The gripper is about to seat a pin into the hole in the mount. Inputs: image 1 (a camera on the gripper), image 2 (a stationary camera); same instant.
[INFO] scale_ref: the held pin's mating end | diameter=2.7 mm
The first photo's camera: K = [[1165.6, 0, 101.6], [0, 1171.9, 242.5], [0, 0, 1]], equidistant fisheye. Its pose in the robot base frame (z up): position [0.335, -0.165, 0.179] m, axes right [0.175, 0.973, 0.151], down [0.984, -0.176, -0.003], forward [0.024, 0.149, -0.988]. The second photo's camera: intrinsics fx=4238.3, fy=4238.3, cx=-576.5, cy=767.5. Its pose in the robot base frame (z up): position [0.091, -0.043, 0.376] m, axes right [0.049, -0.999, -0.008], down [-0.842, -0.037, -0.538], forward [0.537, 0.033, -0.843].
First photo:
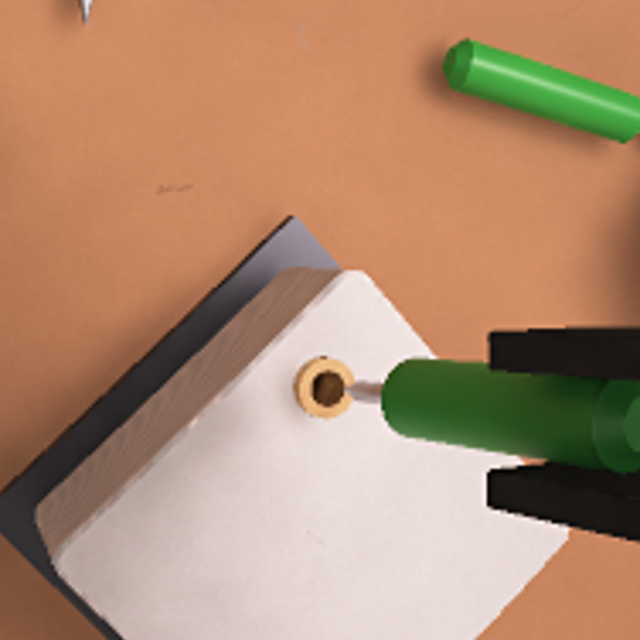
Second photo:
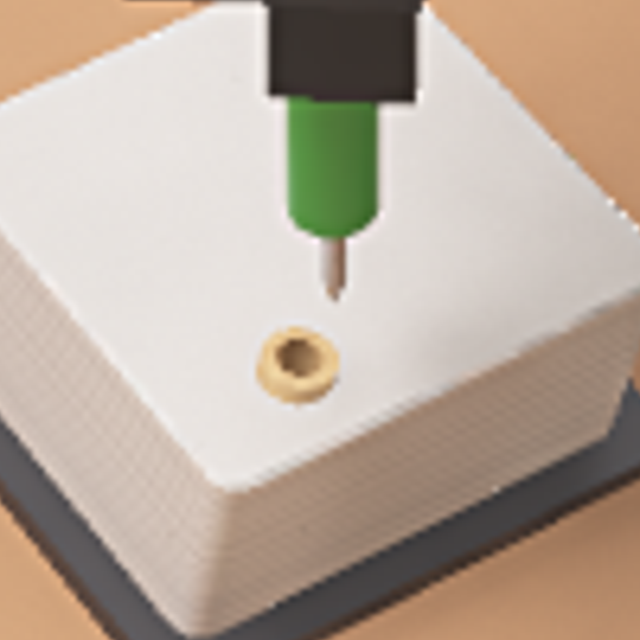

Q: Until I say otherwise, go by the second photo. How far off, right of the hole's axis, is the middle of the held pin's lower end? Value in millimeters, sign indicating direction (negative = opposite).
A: 1.9
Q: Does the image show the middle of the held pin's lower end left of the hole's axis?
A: no
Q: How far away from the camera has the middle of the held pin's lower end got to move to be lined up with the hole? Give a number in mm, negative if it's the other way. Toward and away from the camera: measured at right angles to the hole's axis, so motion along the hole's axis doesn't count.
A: 1.1
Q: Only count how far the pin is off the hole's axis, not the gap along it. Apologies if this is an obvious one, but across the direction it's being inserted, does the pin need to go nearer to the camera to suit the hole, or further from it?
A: further
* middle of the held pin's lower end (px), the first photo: (344, 389)
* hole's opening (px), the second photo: (299, 358)
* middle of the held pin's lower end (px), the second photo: (334, 302)
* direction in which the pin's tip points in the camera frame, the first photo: [-0.32, 0.05, 0.95]
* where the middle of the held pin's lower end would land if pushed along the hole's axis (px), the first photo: (315, 379)
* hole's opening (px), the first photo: (328, 388)
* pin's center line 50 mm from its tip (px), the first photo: (626, 421)
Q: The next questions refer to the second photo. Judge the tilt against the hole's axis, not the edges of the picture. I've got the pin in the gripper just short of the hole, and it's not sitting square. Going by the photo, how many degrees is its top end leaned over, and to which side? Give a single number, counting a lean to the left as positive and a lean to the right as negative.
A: 9°
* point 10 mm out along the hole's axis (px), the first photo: (354, 398)
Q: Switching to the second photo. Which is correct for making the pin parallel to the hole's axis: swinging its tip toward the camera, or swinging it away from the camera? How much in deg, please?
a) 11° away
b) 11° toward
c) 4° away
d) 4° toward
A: d
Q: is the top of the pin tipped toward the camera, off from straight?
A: yes
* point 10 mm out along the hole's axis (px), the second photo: (315, 296)
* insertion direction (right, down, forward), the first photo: [-0.15, 0.00, 0.99]
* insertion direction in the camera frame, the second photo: [0.01, 0.54, 0.84]
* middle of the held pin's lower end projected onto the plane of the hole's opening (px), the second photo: (315, 370)
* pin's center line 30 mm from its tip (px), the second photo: (332, 105)
